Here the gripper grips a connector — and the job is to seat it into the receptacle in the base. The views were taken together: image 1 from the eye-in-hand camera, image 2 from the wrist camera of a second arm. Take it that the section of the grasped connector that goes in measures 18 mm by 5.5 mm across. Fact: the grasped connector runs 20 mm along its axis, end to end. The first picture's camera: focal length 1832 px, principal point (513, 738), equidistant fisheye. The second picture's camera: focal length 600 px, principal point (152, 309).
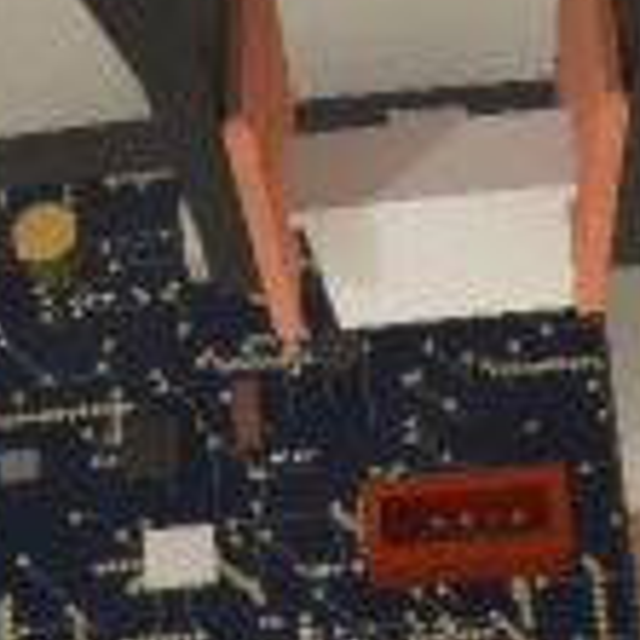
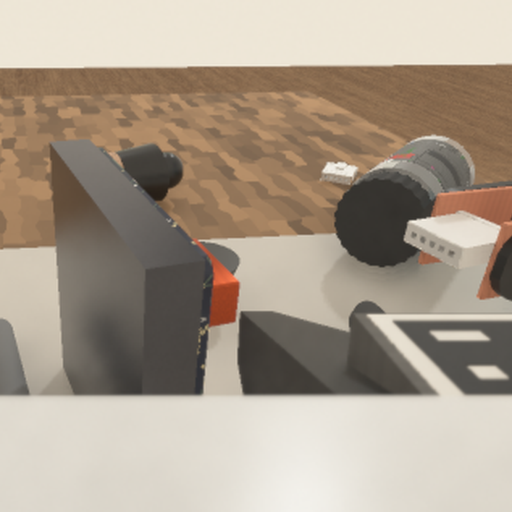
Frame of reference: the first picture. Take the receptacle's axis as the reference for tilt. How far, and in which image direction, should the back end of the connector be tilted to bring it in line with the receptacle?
4° to the right
